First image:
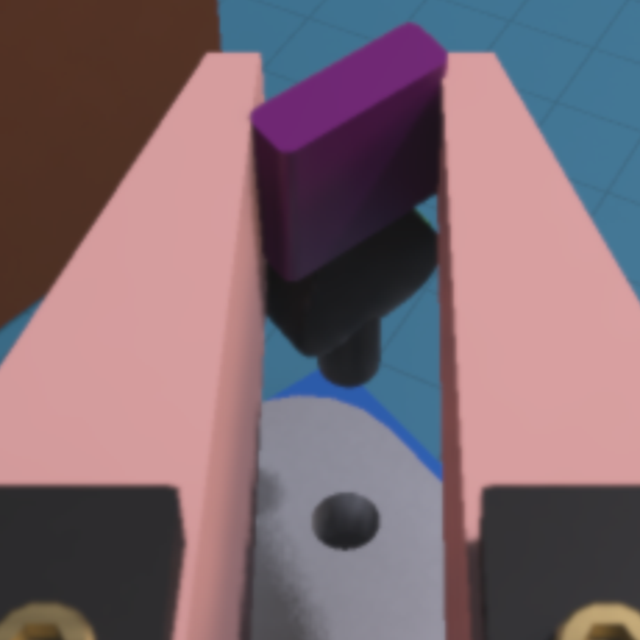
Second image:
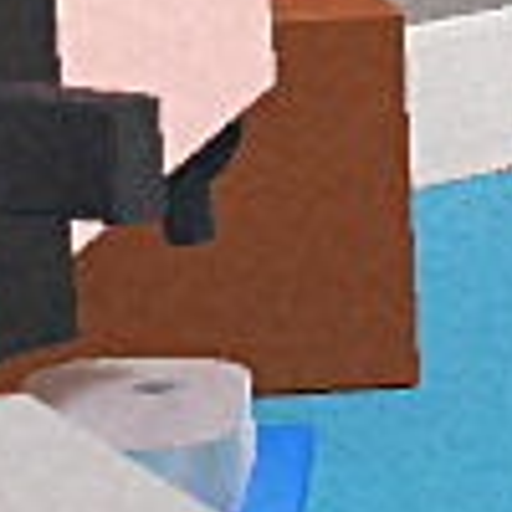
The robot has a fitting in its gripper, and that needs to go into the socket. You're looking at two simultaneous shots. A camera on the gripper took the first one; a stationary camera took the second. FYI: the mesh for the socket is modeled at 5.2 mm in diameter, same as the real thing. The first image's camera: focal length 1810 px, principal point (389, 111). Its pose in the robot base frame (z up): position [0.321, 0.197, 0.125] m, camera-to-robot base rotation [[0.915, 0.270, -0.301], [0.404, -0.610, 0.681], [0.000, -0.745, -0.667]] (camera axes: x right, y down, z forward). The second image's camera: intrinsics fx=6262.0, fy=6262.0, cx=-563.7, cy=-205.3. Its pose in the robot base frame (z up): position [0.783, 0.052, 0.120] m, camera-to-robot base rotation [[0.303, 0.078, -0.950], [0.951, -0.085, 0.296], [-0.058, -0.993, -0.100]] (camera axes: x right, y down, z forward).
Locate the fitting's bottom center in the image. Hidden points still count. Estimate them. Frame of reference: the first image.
(348, 361)

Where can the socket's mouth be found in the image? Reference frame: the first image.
(345, 521)

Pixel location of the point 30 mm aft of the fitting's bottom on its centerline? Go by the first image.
(350, 95)

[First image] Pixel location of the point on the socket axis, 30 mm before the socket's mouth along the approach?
(338, 244)

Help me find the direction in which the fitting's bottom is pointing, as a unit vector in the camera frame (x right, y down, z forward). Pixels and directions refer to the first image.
[-0.02, 0.64, 0.77]

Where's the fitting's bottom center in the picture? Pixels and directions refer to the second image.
(190, 237)

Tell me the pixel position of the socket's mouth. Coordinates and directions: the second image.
(155, 387)

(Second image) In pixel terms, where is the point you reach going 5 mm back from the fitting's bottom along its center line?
(182, 183)

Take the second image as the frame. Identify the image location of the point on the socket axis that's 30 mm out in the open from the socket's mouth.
(139, 48)

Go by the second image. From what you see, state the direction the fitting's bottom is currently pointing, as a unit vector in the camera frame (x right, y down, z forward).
[0.15, 0.97, 0.21]

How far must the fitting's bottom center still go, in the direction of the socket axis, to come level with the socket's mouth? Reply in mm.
13 mm

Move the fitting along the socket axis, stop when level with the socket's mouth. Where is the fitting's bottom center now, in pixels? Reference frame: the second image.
(196, 378)

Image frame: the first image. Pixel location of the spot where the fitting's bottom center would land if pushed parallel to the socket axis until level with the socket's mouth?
(351, 467)

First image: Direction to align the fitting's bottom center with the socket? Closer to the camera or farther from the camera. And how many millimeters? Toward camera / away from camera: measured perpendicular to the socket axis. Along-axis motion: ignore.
closer, 5 mm

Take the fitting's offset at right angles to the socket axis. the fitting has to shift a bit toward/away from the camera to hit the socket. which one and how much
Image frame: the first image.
toward, 5 mm

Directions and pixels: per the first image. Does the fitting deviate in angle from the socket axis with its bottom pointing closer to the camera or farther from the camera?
farther

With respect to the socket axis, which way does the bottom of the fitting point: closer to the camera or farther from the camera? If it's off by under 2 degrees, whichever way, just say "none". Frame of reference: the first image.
farther
